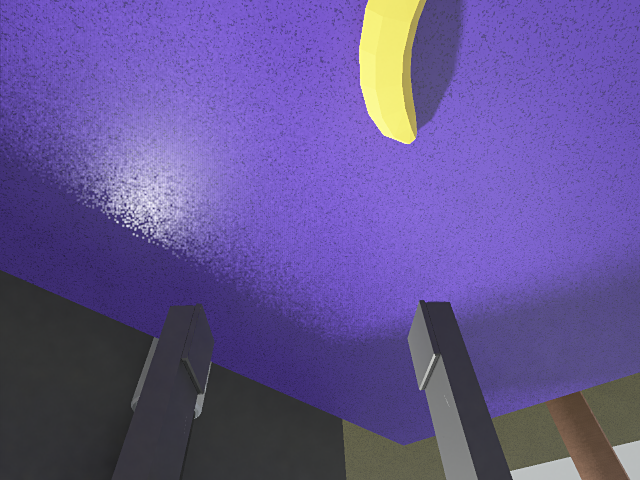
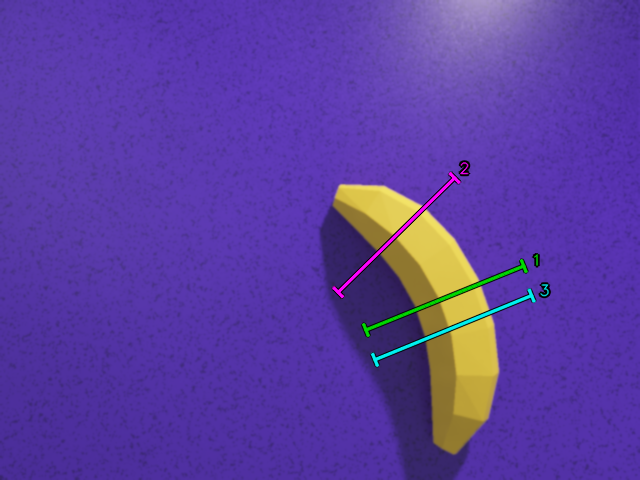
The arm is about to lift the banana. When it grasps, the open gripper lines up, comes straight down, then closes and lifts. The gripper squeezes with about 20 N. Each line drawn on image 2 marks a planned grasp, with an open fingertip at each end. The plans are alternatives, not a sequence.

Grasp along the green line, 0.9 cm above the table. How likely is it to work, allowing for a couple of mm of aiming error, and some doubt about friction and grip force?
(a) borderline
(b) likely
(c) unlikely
b

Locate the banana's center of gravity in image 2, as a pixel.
(433, 297)

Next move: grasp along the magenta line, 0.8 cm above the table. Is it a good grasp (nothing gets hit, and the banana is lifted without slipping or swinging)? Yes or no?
Yes
